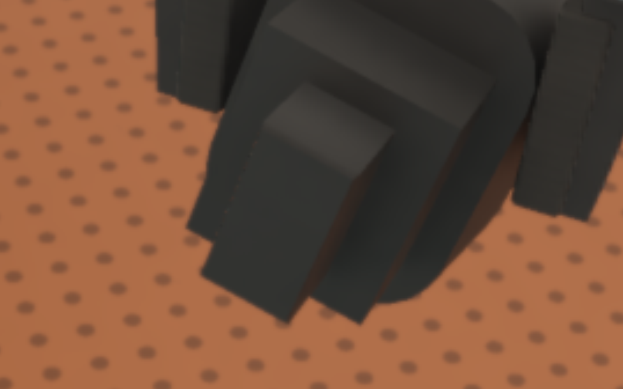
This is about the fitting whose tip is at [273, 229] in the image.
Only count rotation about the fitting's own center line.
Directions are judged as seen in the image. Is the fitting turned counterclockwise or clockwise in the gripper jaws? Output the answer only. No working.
clockwise

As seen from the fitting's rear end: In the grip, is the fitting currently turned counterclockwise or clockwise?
counterclockwise
